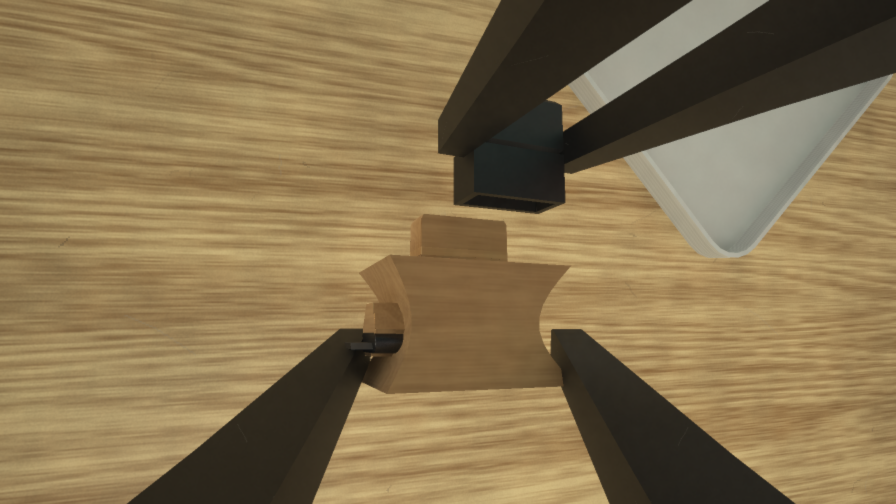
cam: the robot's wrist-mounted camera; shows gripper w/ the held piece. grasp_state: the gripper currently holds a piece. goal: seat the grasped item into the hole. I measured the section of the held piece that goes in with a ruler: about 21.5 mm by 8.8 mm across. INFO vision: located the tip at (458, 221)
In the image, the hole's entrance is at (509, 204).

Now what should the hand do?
Shift the piece 13 mm right and 6 mm away from the camera. Then guide it straight in.

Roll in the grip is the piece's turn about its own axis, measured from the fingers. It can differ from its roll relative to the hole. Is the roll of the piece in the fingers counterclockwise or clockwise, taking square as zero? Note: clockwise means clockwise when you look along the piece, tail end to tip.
clockwise

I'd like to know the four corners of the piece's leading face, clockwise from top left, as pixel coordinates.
(412, 221), (423, 213), (504, 221), (489, 228)

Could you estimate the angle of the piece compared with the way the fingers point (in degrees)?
69

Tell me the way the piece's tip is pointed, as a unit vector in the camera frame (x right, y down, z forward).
[0.00, -0.99, 0.16]

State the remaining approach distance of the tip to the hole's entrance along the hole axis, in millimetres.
6 mm

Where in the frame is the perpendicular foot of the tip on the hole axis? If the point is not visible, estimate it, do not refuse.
(509, 226)

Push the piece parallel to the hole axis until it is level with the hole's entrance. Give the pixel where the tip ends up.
(458, 198)
